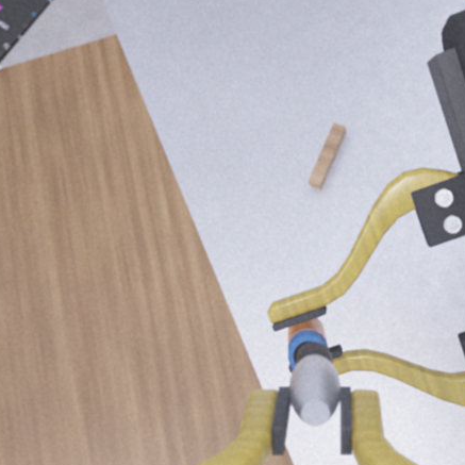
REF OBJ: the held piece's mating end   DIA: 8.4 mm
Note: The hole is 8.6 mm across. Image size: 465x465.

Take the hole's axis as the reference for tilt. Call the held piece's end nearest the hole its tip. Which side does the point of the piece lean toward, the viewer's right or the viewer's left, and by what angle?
The viewer's right, 2°
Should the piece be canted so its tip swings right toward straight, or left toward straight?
Left
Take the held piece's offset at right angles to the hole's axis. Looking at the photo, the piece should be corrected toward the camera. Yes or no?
No
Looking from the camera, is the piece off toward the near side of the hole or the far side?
Near side
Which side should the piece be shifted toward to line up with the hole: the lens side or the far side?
the far side
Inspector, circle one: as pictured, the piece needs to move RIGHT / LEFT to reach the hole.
Left
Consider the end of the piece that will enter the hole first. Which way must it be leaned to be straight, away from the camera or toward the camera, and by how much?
Away from the camera, 2°
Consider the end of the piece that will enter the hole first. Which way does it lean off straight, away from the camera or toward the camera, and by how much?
Toward the camera, 2°
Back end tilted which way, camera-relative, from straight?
Away from the camera.
